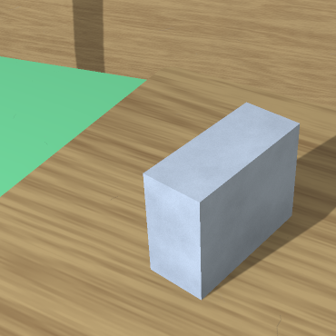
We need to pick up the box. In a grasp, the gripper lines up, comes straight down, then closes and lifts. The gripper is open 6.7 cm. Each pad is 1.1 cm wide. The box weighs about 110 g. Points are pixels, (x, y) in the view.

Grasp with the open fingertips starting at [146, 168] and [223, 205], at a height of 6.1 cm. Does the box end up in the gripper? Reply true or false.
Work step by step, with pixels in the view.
Way in: a finger hits the box at [221, 181].
Answer: false
